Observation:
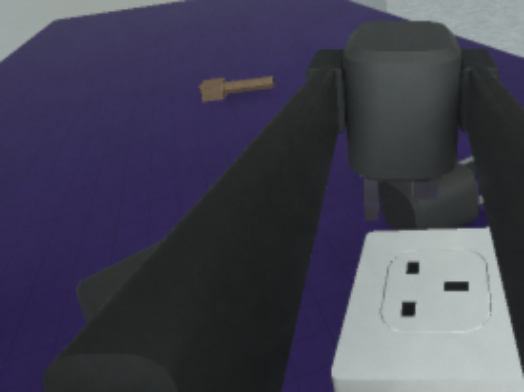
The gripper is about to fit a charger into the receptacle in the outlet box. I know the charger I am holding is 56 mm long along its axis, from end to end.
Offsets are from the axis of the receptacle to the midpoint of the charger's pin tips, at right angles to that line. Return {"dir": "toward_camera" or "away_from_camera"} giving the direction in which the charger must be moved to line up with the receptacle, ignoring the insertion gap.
{"dir": "away_from_camera"}
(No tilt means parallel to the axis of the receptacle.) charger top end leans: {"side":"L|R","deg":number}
{"side":"R","deg":6}
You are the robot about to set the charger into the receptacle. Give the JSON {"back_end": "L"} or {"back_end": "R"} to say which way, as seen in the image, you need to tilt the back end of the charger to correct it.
{"back_end": "L"}
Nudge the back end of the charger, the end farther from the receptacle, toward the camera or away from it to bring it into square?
Away from it
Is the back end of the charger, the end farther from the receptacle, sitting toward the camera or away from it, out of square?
Toward the camera
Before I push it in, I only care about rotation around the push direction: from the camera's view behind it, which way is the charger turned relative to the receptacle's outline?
Counterclockwise
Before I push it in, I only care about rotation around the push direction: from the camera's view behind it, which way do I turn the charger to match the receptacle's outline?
Clockwise
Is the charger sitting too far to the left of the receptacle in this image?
Yes
